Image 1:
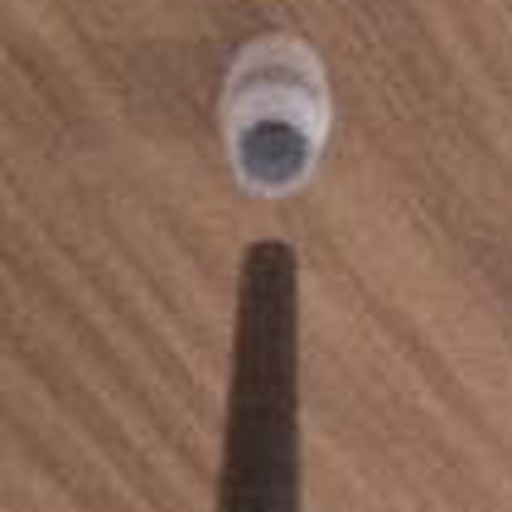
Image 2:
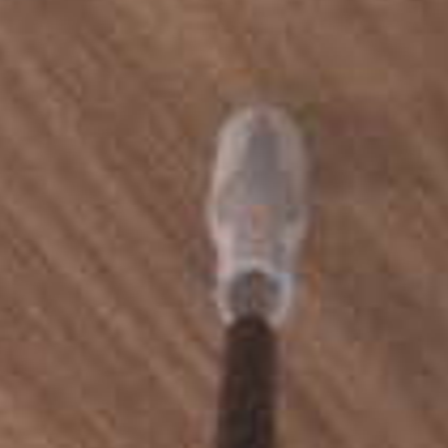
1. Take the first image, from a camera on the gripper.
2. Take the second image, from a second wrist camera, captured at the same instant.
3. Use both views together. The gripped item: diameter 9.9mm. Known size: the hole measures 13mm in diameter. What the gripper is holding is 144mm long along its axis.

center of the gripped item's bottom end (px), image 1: (269,266)
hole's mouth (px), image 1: (272,152)
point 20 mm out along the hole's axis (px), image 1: (271,170)
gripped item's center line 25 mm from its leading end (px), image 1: (266,320)
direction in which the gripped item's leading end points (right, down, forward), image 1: [0.06, -0.46, 0.89]
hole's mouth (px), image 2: (254,297)
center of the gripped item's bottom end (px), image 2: (250,338)
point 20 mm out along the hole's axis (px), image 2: (253,333)
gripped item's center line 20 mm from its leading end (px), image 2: (248,375)
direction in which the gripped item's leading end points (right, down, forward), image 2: [0.06, -0.46, 0.89]
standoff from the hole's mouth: 47.6 mm
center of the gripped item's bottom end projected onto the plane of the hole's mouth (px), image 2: (254,249)
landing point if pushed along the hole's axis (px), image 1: (272,210)
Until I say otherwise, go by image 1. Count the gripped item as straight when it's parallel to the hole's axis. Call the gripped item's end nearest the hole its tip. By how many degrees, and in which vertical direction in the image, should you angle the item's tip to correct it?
5.3° down
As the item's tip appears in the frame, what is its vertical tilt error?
Tip tilted up
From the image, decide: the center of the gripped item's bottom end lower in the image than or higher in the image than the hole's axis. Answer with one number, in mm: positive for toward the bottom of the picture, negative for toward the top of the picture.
11.0
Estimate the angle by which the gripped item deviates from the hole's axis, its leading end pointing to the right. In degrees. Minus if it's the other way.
0.1
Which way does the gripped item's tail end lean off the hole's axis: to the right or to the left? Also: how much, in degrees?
0.1° left
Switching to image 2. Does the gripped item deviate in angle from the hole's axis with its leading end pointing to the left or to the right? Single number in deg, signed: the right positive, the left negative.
0.0
